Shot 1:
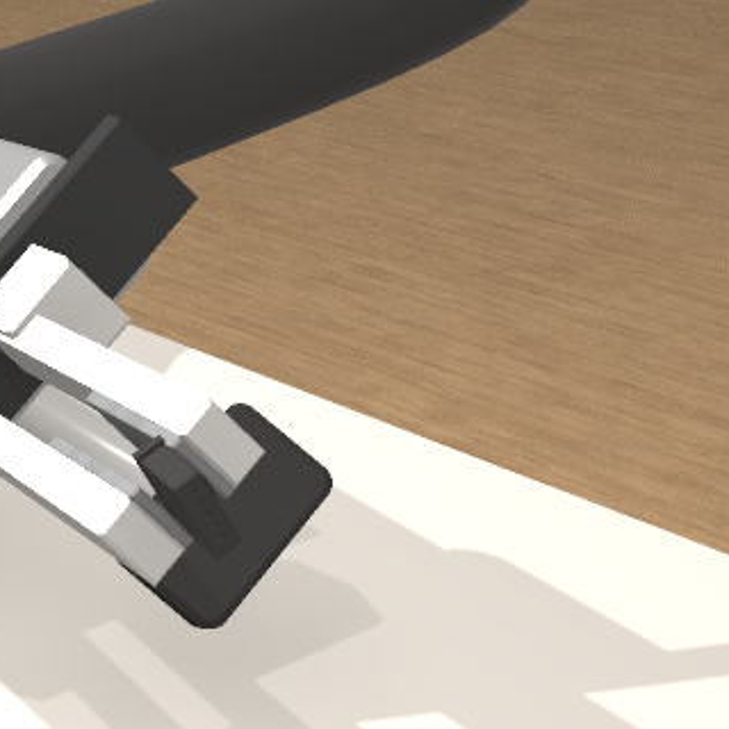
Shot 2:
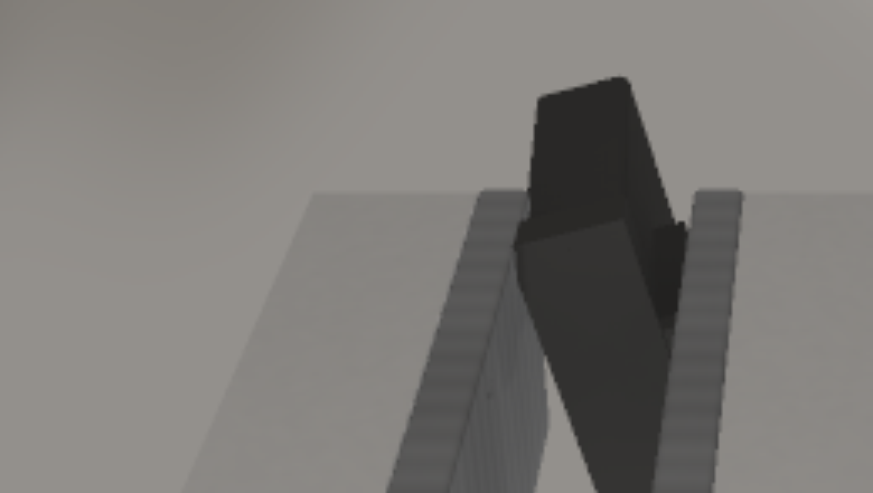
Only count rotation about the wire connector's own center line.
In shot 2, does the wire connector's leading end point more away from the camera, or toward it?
Away
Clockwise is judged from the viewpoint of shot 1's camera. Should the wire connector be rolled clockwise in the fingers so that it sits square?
No
